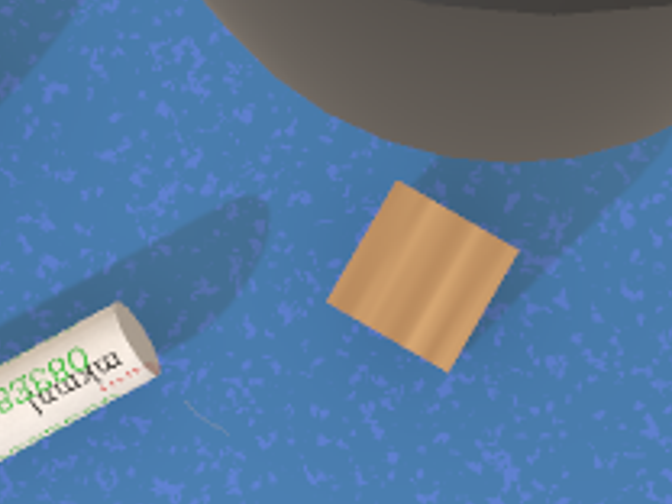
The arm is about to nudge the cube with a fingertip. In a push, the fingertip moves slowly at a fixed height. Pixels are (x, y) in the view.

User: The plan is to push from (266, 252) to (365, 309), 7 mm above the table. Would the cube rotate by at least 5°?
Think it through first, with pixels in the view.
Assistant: In the view, it goes mostly right.
The center of mass is at (425, 278).
The push's line passes below the center of mass.
Pushing right, below the center of mass, turns it counterclockwise.
Answer: Yes
